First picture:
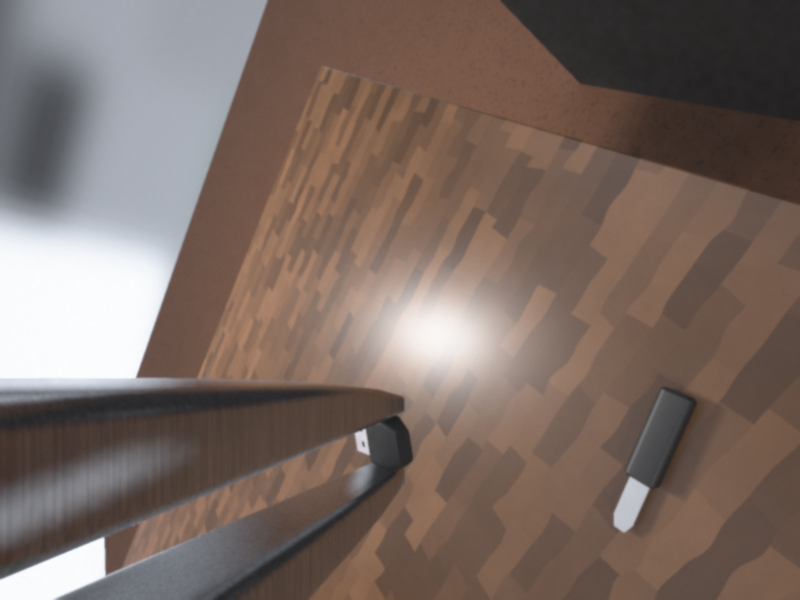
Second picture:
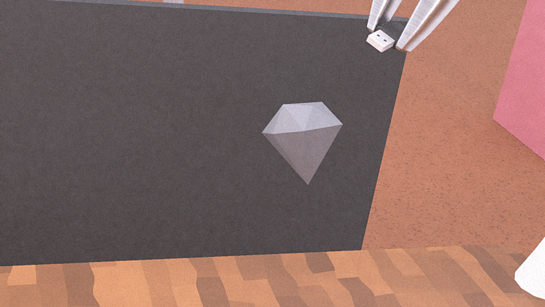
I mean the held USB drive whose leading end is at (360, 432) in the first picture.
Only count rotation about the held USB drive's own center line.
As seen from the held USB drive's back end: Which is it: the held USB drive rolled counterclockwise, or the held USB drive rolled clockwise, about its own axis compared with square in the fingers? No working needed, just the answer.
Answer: counterclockwise
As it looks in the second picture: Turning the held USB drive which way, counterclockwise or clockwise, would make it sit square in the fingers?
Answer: counterclockwise
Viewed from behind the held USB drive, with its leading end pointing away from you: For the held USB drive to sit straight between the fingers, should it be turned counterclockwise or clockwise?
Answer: clockwise
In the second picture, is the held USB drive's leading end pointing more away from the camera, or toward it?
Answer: toward
